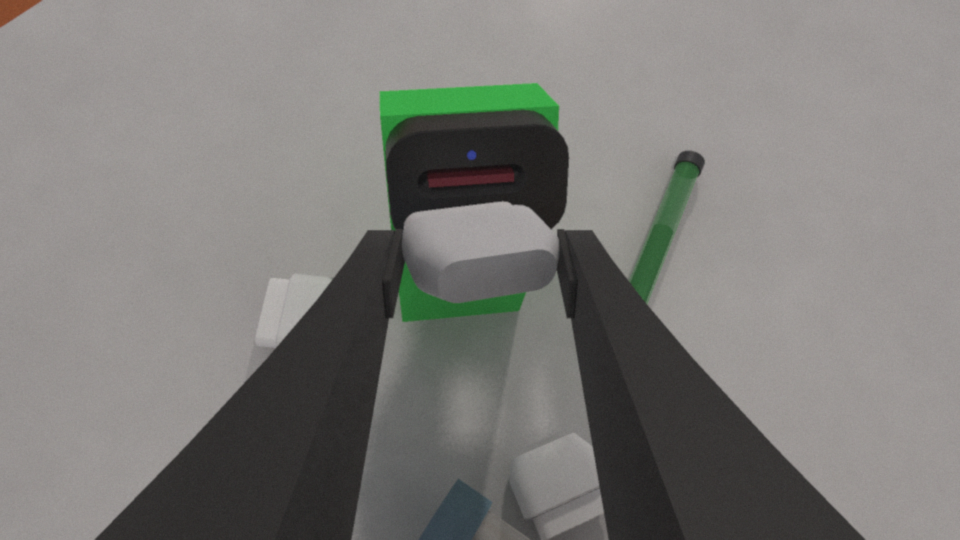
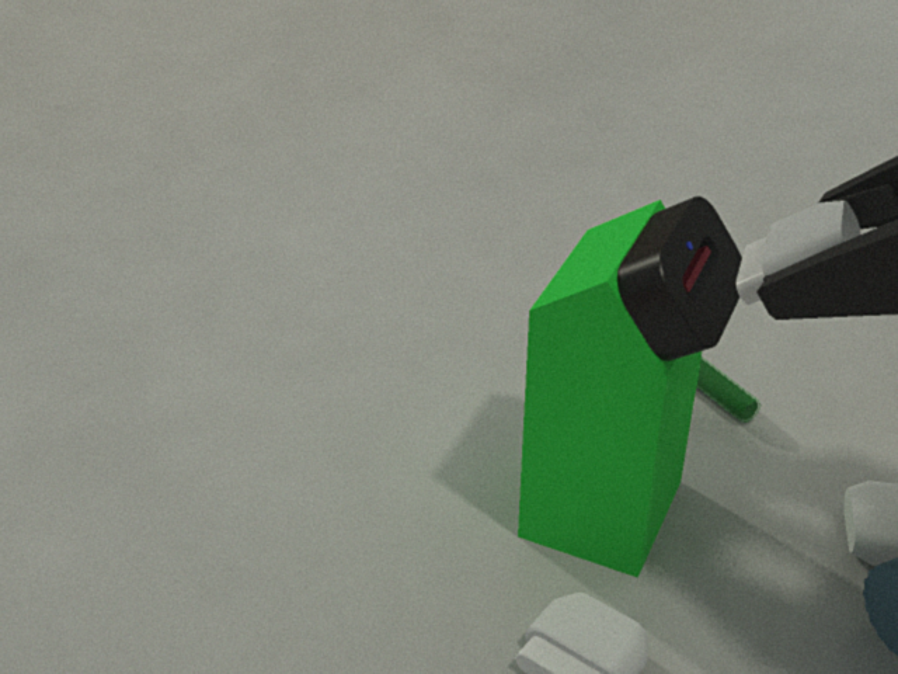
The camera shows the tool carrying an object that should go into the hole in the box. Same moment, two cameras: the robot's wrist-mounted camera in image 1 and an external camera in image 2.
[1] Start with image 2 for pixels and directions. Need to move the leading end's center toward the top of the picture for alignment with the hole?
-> Yes
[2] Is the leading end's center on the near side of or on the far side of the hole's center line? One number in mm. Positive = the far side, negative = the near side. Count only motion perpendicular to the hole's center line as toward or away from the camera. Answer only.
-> -2.3
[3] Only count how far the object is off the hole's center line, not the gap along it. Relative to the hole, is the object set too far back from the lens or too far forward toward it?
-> Too far forward toward the lens, 2.3 mm.
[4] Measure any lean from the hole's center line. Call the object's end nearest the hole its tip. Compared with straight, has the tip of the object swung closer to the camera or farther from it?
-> closer
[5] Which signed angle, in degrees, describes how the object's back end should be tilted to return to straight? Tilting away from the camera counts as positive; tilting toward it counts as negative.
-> -8°
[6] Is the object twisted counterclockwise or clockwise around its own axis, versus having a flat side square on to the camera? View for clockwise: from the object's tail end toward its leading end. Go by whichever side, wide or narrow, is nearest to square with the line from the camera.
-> Counterclockwise
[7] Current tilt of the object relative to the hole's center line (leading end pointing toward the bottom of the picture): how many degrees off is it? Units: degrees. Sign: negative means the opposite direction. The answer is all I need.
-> +4
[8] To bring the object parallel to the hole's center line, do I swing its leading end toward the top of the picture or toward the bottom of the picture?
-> Up
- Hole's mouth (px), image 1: (472, 181)
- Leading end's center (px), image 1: (460, 220)
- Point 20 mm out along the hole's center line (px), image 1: (485, 217)
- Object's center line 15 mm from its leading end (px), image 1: (481, 250)
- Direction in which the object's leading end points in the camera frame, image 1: [-0.29, -0.46, 0.84]
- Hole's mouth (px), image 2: (701, 267)
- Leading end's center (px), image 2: (747, 275)
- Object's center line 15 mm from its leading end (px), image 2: (805, 249)
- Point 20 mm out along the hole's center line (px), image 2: (774, 240)
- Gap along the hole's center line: 11.7 mm
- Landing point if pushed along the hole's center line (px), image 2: (704, 289)
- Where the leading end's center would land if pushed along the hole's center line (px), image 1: (454, 199)
